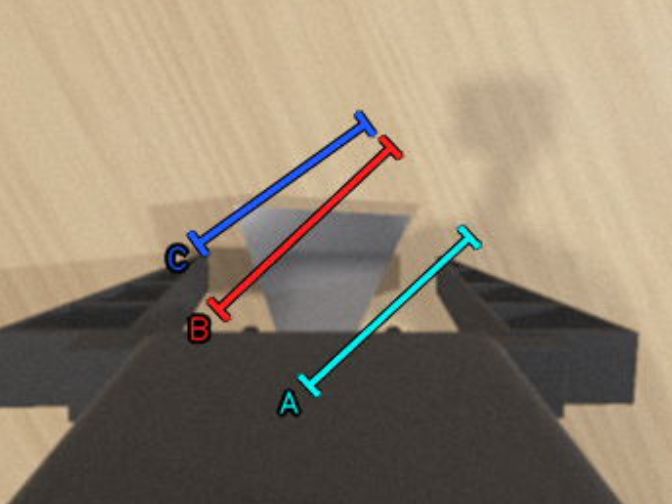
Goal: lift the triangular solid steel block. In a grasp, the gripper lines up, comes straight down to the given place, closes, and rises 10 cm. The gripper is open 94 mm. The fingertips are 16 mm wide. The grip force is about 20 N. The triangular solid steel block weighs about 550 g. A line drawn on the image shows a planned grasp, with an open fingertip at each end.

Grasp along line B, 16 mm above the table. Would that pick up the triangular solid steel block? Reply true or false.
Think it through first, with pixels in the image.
Open fingertips: [218, 309] and [390, 147]
Way in: clear.
The fingers overlap it by 8 mm from their tips.
They meet a corner or a slope.
That's too steep for friction to hold.
Answer: false
